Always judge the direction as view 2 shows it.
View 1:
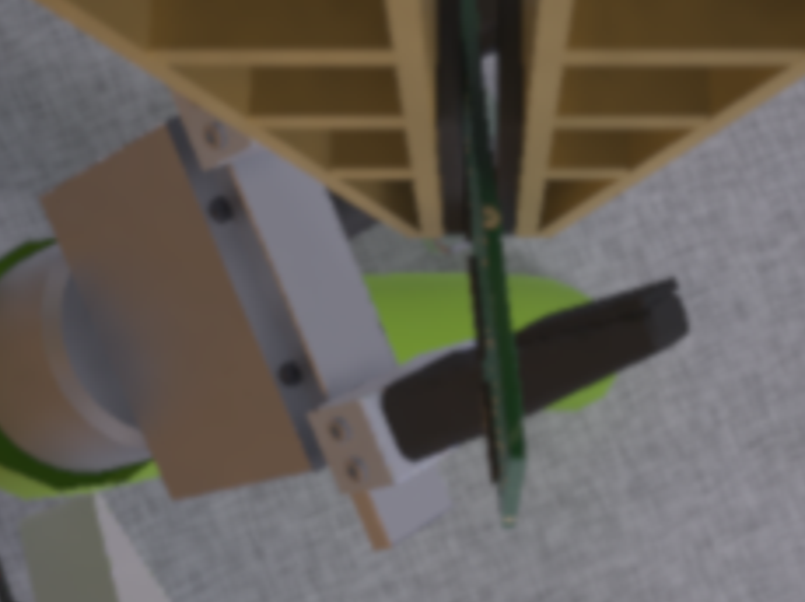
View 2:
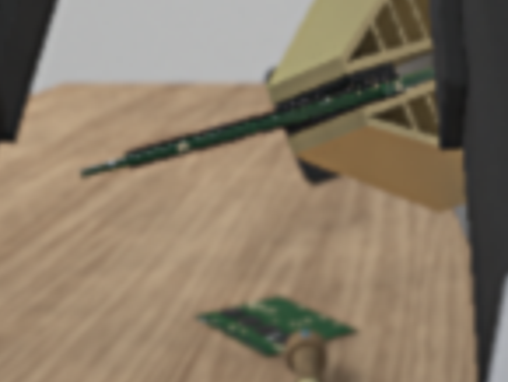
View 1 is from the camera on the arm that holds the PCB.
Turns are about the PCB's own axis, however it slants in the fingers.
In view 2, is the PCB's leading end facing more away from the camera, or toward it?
toward
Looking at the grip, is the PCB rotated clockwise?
yes
